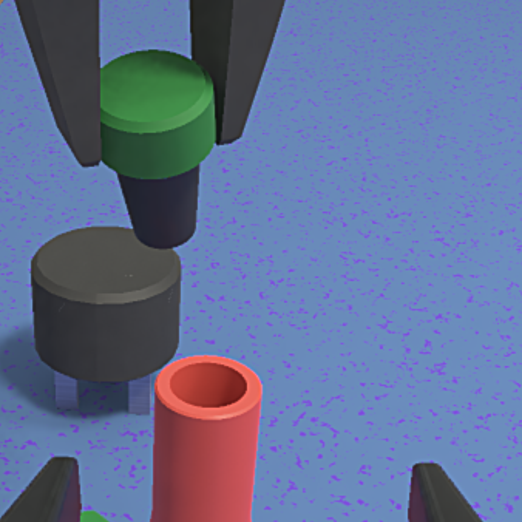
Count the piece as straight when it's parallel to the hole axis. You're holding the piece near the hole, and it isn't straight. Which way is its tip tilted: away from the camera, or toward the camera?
away
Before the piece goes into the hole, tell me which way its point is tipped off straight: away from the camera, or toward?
Away
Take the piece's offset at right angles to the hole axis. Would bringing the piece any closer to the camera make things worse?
No
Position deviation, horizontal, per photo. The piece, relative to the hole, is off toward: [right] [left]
Left
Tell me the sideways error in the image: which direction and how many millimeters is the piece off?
Left, 7.8 mm
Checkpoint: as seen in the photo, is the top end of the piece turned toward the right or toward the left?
left
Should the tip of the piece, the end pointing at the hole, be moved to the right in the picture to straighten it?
No
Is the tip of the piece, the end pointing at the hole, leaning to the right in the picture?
Yes
